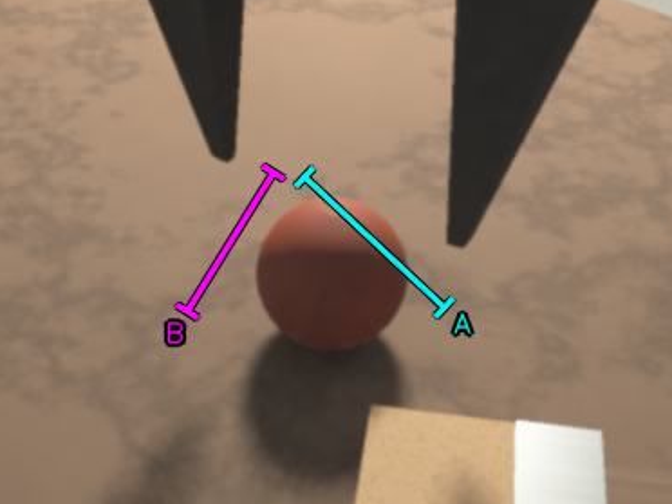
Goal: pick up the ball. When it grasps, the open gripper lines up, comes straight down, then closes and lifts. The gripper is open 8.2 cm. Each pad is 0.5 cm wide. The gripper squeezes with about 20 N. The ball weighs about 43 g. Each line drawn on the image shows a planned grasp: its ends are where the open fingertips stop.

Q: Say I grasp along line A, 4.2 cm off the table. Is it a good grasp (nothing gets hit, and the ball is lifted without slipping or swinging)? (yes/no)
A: no
